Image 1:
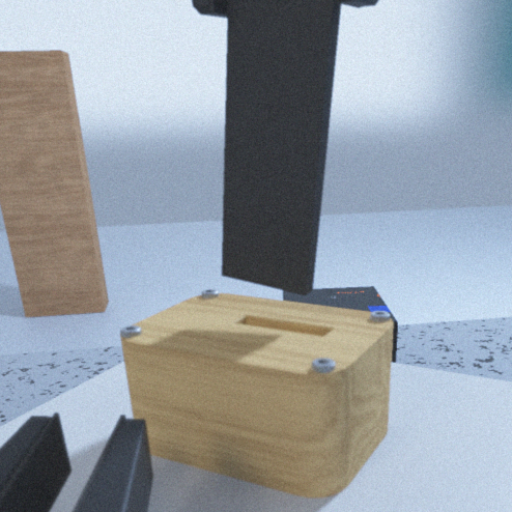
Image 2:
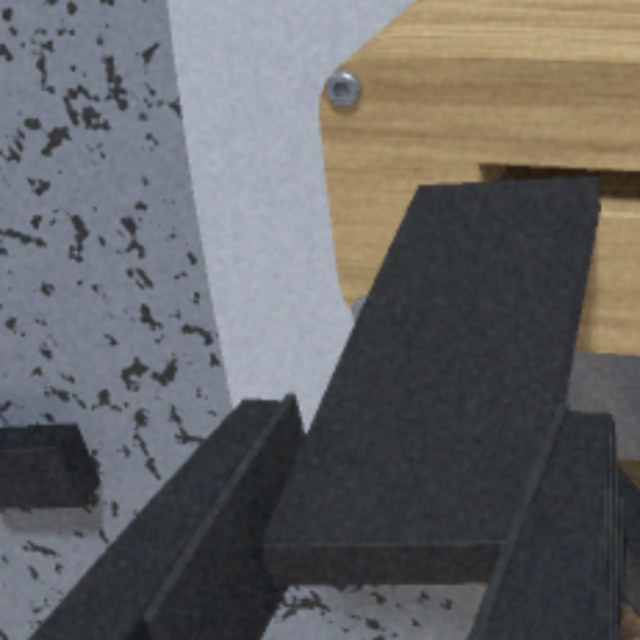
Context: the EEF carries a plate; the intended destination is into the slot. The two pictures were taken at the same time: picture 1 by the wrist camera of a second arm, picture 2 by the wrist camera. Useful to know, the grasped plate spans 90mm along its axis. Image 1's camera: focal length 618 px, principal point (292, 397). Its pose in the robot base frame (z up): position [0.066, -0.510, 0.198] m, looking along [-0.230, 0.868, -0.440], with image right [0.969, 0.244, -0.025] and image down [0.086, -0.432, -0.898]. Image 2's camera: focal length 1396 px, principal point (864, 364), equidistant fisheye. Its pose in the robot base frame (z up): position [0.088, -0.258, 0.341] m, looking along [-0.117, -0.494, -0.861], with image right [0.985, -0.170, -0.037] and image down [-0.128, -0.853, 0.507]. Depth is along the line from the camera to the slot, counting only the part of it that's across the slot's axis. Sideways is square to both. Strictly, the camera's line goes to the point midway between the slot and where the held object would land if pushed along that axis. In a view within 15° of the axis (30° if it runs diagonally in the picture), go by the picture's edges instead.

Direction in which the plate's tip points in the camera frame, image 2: [-0.09, -0.52, 0.85]
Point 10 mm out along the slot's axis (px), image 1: (280, 293)
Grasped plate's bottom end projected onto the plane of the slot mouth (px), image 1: (268, 318)
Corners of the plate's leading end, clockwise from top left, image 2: (418, 184), (598, 176), (601, 208), (423, 216)
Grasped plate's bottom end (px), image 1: (266, 283)
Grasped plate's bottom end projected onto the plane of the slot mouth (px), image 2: (527, 168)
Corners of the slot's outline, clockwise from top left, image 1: (233, 322), (245, 315), (332, 327), (322, 335)
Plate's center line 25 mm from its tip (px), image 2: (485, 270)
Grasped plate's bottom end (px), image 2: (509, 196)
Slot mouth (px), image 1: (282, 325)
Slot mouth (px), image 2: (568, 190)
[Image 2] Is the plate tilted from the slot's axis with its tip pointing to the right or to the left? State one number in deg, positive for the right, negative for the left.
-6
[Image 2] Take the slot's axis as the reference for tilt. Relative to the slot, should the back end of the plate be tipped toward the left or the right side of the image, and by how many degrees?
Toward the left side, 6 degrees
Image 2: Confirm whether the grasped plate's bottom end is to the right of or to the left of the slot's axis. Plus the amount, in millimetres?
7.7 mm left
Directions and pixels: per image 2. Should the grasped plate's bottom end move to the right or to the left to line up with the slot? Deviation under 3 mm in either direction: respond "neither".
Right
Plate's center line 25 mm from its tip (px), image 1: (271, 200)
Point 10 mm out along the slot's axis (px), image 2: (554, 215)
